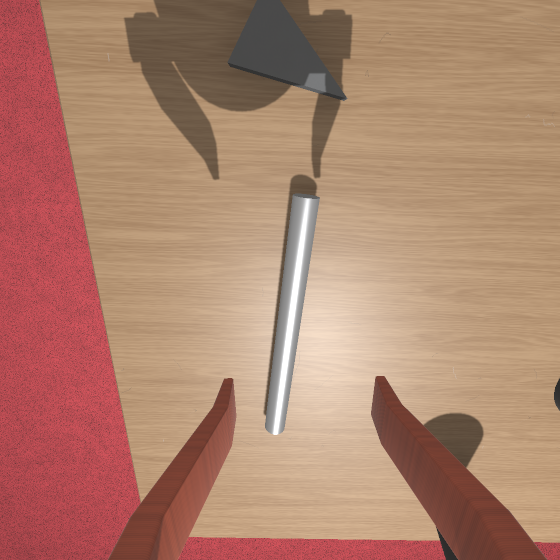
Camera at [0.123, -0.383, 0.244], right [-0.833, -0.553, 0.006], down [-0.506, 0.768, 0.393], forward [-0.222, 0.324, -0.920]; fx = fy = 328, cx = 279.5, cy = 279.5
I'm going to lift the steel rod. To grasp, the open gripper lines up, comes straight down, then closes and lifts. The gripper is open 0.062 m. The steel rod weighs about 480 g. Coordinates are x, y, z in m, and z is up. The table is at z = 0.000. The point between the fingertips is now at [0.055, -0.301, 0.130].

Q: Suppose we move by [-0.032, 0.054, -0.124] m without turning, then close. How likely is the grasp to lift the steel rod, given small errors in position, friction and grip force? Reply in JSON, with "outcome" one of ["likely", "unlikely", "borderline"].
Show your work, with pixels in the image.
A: Open fingertips: [252, 350] and [323, 349]
Their height above the table: 0.005 m
Way in: clear.
The fingers overlap it by 0.014 m from their tips.
Width at the pads: 0.020 m
Once gripped, the pads press on it head-on.
Weight: about 480 g
Center of mass: [288, 329], 0.024 m horizontally from the middle of where it's gripped
The pads can hold that.
Answer: {"outcome": "likely"}
